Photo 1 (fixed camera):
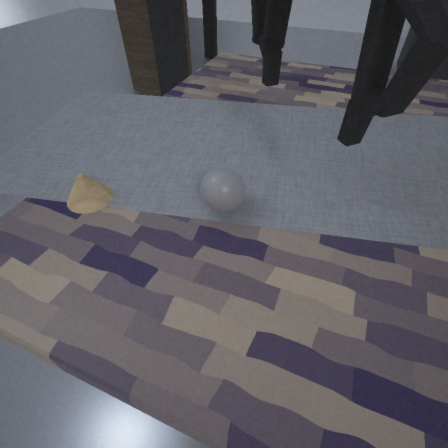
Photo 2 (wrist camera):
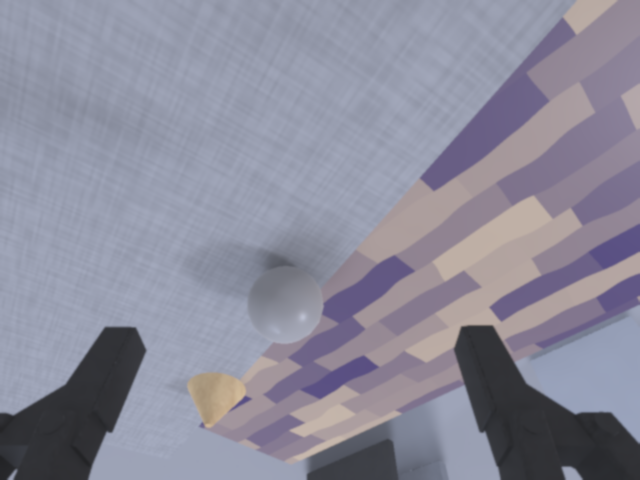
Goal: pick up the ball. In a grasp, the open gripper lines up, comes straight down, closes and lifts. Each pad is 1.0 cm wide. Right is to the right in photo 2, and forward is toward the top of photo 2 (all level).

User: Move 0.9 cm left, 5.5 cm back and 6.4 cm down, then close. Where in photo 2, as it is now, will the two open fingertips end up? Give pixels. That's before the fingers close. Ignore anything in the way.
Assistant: [201, 301] and [377, 301]

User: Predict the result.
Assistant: It's held firmly, and lifts cleanly.
